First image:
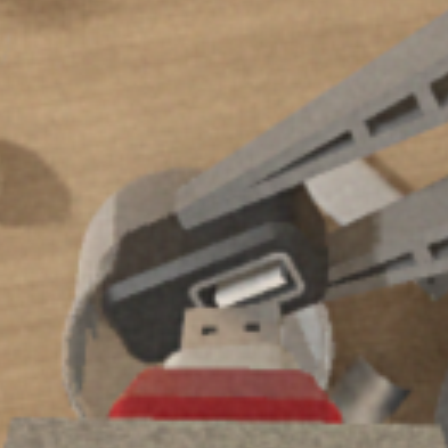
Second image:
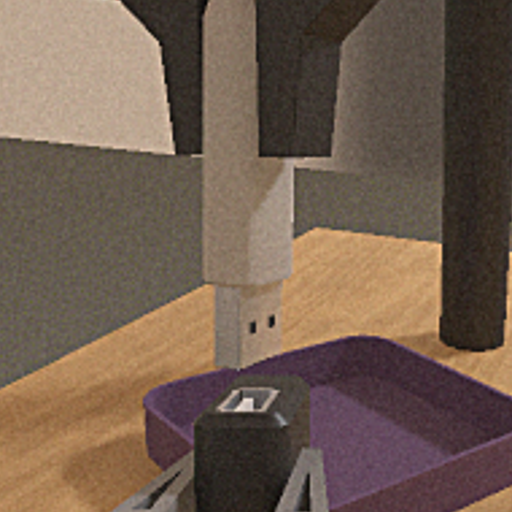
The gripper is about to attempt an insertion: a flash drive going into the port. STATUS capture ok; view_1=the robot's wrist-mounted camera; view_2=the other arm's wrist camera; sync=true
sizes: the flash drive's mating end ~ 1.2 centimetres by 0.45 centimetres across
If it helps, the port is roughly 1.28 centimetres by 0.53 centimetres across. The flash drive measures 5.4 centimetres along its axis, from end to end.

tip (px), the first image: (233, 320)
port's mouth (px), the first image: (246, 289)
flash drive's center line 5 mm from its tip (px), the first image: (232, 341)
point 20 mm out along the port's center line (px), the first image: (236, 383)
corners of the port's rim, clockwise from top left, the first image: (194, 290), (281, 256), (299, 288), (212, 321)
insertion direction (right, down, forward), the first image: [0.09, -0.37, 0.92]
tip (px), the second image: (248, 360)
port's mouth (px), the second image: (249, 400)
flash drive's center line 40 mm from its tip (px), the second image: (251, 81)
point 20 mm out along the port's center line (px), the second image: (248, 264)
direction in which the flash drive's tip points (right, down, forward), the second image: [-0.05, 0.98, 0.20]
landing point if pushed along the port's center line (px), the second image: (248, 397)
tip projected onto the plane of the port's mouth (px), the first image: (236, 296)
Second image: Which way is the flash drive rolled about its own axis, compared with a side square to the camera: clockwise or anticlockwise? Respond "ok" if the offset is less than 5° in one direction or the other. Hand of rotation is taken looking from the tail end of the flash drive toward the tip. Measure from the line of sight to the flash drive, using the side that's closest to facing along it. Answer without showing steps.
clockwise
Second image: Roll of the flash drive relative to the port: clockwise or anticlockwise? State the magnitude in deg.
clockwise, 21°
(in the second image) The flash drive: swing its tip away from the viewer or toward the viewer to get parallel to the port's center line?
toward
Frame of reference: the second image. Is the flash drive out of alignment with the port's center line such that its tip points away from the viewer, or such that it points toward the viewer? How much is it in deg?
away, 4°
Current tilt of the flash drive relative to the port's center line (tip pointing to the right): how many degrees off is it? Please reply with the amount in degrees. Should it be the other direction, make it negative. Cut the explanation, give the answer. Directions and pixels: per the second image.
-1
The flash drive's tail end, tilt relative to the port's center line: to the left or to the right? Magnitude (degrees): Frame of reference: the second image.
right, 1°
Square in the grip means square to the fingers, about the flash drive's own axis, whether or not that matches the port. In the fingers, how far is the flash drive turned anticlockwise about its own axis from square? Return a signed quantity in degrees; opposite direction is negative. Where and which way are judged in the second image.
6
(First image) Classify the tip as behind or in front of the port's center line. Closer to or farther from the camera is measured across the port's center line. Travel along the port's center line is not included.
behind
